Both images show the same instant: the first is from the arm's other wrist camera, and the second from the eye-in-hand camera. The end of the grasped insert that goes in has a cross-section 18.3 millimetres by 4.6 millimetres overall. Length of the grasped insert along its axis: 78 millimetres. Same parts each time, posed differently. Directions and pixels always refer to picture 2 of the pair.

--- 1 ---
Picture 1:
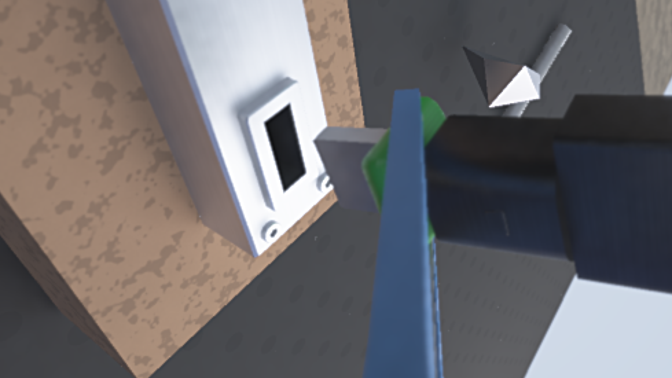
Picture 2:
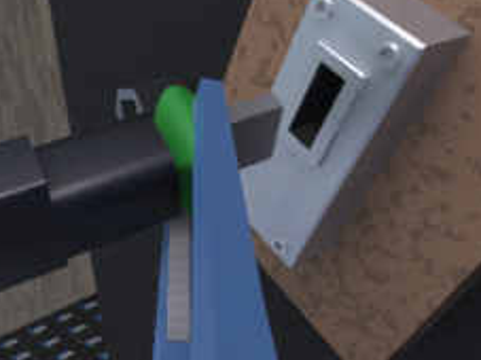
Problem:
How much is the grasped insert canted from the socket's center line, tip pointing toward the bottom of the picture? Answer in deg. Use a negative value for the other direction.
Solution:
-1
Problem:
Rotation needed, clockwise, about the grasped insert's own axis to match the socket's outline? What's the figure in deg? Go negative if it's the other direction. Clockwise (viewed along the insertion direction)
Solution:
-2
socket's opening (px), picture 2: (314, 107)
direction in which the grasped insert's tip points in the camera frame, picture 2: [0.91, -0.31, 0.29]

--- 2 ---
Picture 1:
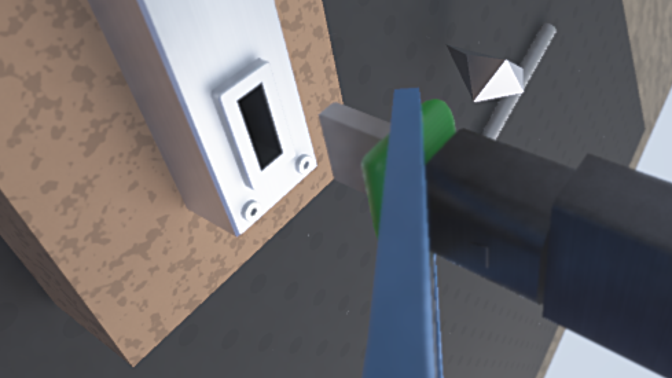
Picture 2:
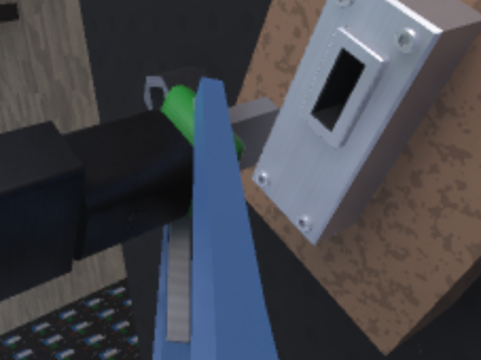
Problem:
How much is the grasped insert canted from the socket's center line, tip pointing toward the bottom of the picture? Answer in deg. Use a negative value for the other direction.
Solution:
0
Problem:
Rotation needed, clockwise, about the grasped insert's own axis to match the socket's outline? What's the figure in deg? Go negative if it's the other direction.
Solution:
0
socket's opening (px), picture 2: (336, 91)
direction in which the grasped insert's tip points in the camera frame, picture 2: [0.80, -0.26, 0.54]

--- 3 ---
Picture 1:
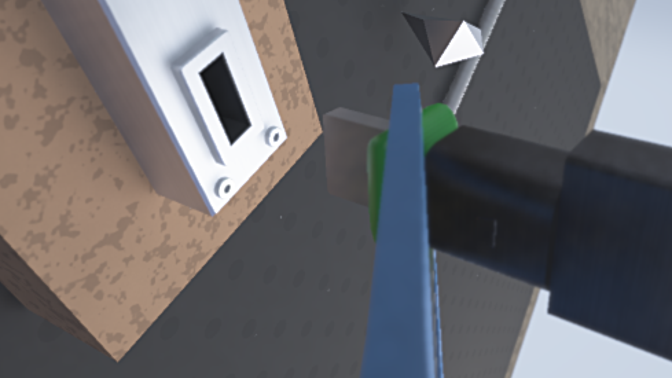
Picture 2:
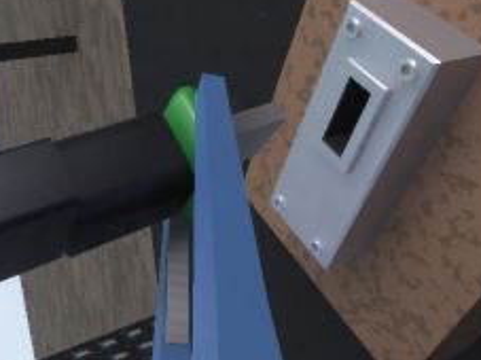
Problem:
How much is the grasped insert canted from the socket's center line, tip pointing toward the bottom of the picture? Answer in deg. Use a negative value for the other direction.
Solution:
-5
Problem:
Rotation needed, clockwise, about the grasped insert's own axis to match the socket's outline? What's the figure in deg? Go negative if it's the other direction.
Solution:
-19
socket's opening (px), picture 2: (345, 118)
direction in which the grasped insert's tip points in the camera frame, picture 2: [0.84, -0.28, 0.46]

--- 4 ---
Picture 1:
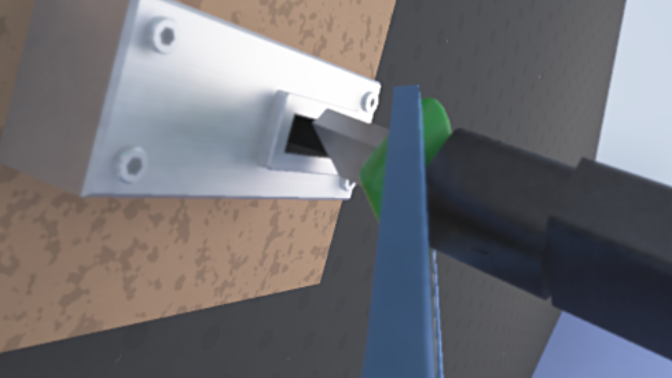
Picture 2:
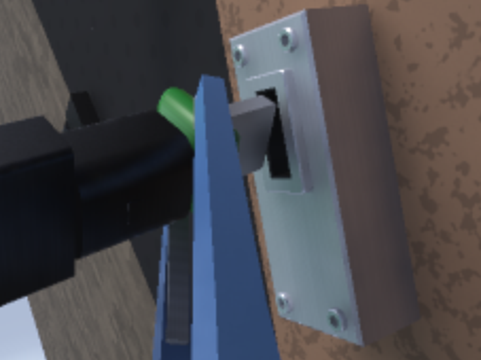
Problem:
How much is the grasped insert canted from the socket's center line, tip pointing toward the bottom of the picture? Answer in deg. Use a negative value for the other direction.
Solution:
-5
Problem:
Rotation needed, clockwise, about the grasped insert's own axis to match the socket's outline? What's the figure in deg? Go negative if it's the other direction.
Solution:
-34
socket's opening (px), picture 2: (273, 134)
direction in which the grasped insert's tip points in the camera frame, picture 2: [0.81, -0.25, 0.53]
